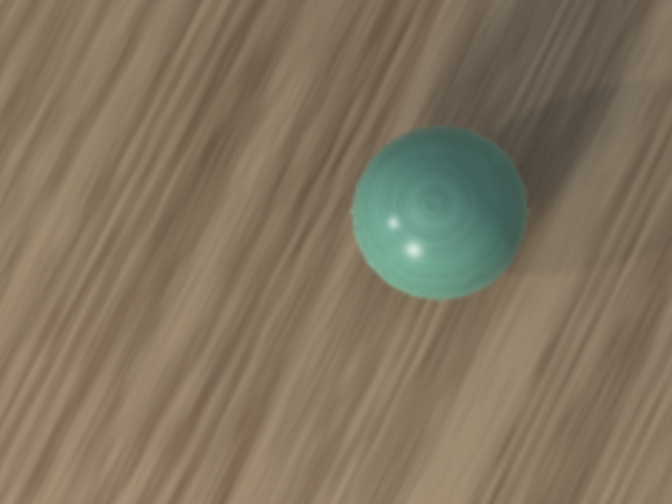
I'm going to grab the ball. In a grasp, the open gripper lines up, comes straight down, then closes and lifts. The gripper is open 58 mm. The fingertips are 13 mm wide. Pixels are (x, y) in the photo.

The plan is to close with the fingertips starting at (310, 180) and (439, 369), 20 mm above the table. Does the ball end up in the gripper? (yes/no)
no
